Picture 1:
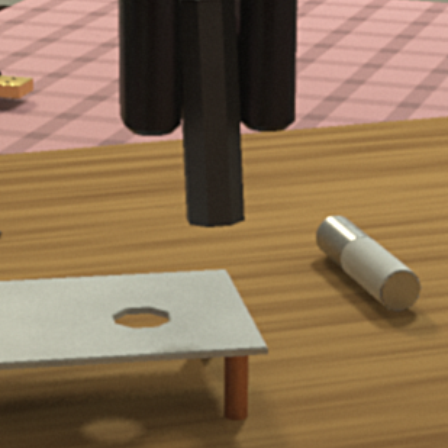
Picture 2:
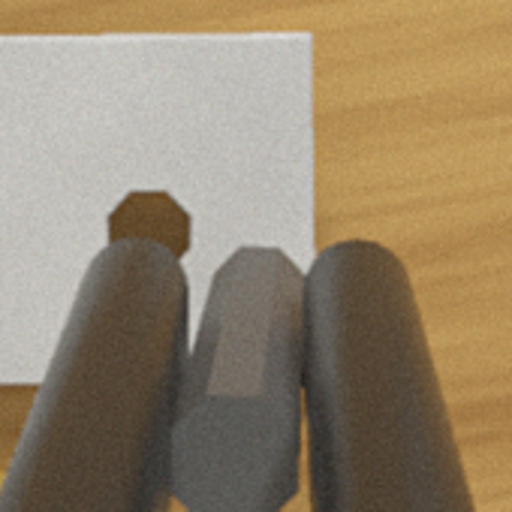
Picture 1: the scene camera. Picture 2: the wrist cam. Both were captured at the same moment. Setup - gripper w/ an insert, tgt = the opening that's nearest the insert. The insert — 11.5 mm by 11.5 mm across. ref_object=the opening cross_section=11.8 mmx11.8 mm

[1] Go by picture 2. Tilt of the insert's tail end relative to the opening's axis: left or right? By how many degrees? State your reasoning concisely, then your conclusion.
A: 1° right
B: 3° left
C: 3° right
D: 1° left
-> Tip at x=259, y=293
30 mm back along its center line: x=244, y=387
If it were straight, that would be at x=256, y=408
The difference has a component of 14.9 px left
At about 9.98 px/mm, that's 14.9 / 9.98 = 1.5 mm
Its tail end leans asin(1.5 / 30) = 3° that way, so its tip points right
So: B
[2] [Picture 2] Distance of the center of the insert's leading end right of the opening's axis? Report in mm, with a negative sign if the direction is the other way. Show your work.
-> Tip at x=259, y=293, opening at x=148, y=234
Gap along the axis ≈ 20.8 mm
Pushed straight in, it lands at x=261, y=236
Its miss has a component of 111.6 px right
Scale that way ≈ 7.2 px/mm
Offset = 111.6 / 7.2 = 15.5 mm
So: 15.5
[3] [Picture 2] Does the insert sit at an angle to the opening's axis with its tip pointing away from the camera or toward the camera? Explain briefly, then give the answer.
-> If it were straight, the insert would be seen about 21° from end-on
It's seen about 17° from end-on
Its tail end leans 21 - 17 = 4° toward the camera, so its tip points away from the camera
So: Away
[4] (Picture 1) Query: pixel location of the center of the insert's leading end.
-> x=215, y=220
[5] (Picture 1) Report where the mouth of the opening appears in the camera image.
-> x=141, y=317
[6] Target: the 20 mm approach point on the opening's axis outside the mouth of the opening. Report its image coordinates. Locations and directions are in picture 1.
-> x=140, y=226
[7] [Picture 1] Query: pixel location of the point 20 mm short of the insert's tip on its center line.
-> x=211, y=125
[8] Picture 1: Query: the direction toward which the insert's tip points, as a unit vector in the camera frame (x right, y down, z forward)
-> [0.05, 0.97, 0.25]
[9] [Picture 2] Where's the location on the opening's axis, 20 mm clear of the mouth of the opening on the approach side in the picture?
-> x=133, y=288
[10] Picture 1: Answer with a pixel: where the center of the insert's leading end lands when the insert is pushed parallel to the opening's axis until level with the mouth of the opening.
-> x=215, y=313
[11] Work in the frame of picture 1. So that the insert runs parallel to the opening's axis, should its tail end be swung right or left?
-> Right
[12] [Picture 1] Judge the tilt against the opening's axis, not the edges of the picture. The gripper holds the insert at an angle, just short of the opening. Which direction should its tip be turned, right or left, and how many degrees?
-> Left, 3 degrees
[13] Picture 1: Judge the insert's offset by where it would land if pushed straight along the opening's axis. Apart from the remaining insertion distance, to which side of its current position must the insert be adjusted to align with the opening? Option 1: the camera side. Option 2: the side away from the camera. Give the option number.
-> 1
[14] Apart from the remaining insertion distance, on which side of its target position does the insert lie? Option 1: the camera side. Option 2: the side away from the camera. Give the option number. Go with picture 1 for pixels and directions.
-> 2
